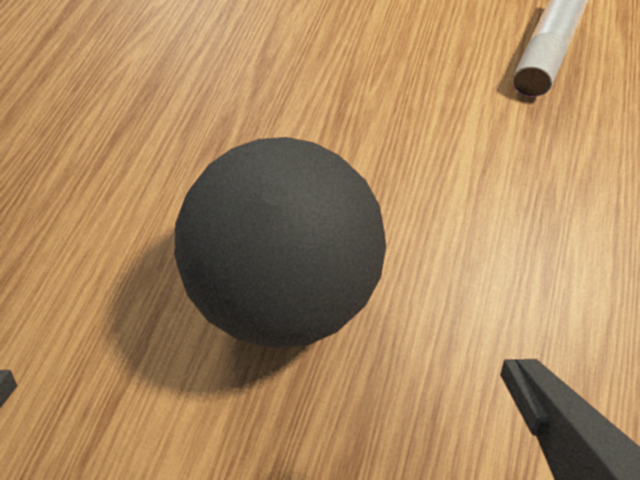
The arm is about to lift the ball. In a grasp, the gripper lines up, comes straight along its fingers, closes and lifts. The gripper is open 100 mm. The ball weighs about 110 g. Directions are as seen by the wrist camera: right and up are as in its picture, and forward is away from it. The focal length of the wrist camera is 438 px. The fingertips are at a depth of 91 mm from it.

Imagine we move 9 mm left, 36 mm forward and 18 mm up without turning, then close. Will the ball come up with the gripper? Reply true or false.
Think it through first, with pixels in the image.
Open fingertips: (69, 274) and (417, 269)
Their height above the table: 54 mm
Way in: clear.
The fingers overlap it by 10 mm from their tips.
They meet a corner or a slope.
That's too steep for friction to hold.
Answer: false

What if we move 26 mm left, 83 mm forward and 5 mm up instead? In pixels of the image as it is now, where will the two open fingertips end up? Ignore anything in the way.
(95, 297) and (349, 293)

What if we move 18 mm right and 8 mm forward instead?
(119, 365) and (564, 356)
